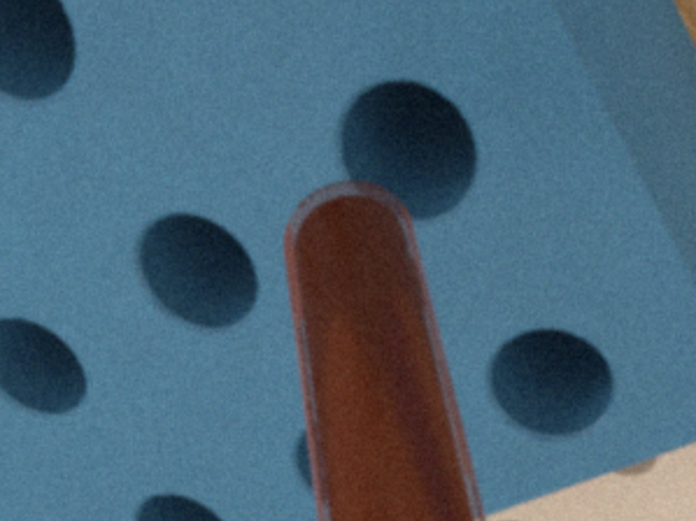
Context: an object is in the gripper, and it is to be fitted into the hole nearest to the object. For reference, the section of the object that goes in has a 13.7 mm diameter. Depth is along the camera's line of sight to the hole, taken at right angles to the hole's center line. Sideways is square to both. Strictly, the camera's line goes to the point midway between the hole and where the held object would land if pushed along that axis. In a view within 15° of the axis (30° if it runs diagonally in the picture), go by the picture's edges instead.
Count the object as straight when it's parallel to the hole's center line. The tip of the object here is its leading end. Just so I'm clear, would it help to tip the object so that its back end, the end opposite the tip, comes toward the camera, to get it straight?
No
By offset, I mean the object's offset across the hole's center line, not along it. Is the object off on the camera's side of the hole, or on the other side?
the camera's side
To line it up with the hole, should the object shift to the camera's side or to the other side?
the other side
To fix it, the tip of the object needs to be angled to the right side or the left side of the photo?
It needs to be angled to the right side.
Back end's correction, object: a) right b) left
b
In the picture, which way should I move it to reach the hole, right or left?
right
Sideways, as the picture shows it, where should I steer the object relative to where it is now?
Further right
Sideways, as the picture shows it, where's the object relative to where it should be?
Too far left
